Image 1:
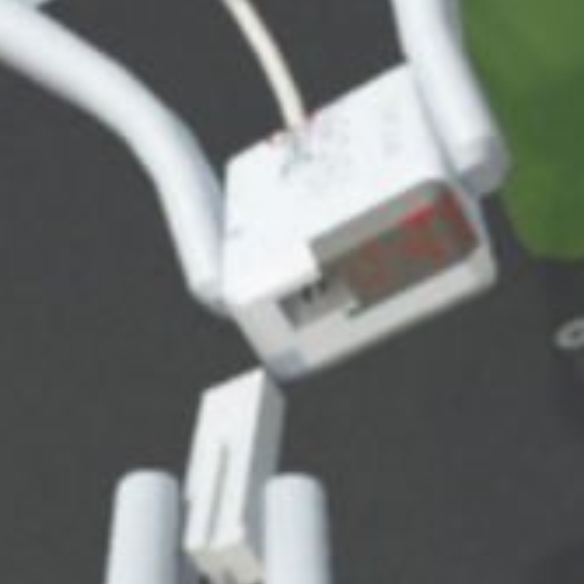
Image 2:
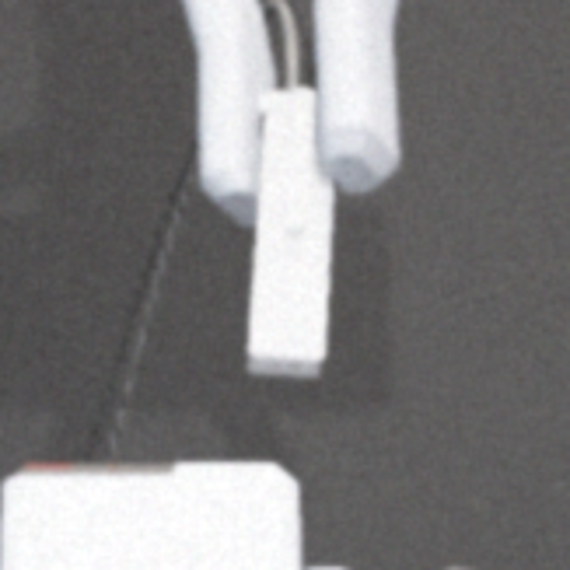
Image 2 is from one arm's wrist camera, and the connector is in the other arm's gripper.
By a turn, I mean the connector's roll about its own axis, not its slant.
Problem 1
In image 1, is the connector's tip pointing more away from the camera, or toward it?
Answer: Away
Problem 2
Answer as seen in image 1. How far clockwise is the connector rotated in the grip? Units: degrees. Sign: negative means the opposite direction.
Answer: -31
